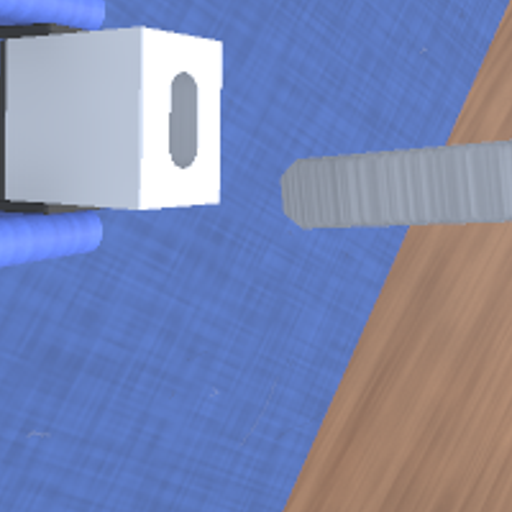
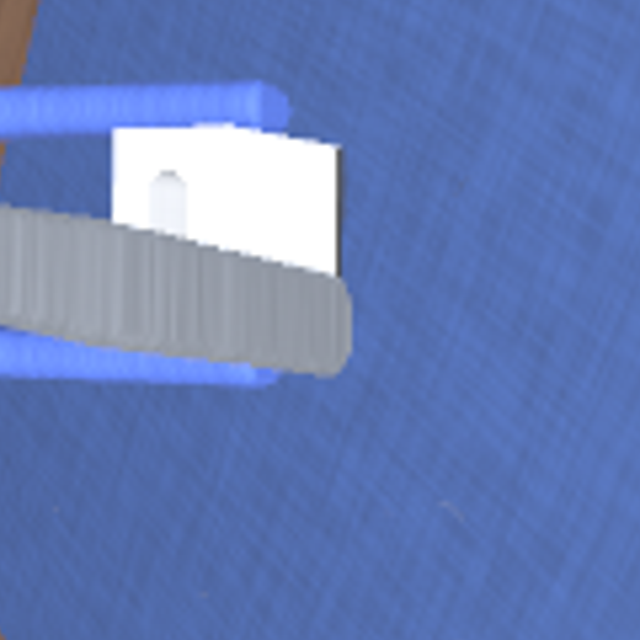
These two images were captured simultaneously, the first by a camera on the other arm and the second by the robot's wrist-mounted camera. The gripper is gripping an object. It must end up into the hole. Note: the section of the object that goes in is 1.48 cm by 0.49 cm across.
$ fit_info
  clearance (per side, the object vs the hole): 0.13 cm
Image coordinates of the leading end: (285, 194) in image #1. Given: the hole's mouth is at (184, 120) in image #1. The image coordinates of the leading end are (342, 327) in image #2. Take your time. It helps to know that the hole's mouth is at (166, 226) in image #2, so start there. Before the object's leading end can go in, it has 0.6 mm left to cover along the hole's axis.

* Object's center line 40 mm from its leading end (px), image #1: (461, 184)
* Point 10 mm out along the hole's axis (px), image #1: (227, 120)
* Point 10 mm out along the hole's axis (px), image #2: (129, 223)
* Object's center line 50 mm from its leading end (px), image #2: (150, 292)
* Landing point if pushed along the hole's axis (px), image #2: (344, 327)
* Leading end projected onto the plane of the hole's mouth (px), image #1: (283, 194)
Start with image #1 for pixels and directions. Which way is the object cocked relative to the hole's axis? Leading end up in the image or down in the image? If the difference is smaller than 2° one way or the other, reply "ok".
Down
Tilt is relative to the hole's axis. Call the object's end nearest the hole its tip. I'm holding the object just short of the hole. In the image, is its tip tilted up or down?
Down
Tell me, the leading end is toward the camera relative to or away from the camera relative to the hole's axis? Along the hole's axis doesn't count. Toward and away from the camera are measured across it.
Away
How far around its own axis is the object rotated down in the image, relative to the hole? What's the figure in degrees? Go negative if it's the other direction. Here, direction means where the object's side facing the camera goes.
3
